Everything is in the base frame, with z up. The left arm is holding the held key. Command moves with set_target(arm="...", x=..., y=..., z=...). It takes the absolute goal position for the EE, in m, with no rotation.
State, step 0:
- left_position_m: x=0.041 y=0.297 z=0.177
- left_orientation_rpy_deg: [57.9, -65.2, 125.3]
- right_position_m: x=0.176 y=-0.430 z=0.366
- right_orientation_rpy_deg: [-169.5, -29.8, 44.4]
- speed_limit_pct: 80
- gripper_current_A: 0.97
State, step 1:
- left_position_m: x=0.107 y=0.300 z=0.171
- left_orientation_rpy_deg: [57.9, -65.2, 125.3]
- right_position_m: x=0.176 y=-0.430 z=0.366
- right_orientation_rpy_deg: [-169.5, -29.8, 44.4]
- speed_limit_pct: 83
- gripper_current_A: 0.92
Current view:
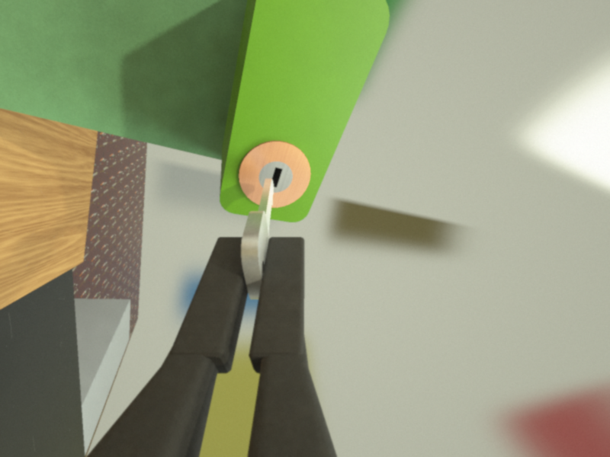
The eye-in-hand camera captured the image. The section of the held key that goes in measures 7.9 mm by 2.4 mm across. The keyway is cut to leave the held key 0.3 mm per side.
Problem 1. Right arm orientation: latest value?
[-169.5, -29.8, 44.4]
